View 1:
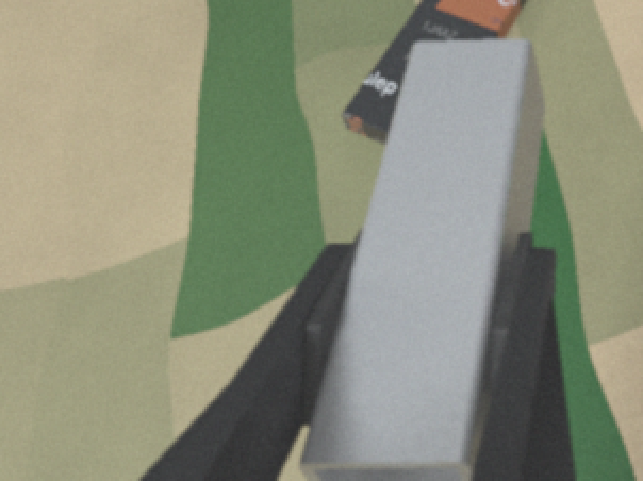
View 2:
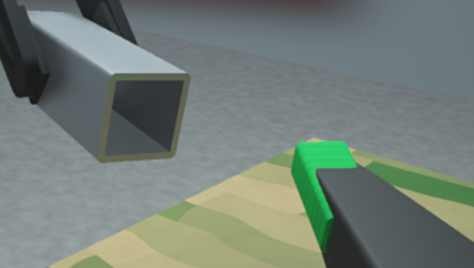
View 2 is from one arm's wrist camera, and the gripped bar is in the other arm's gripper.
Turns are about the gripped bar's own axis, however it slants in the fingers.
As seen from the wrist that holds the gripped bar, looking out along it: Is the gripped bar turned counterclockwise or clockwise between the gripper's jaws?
Counterclockwise

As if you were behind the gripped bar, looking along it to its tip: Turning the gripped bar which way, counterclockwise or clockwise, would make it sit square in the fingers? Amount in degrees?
5.0 degrees clockwise

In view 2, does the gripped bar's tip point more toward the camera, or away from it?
Toward
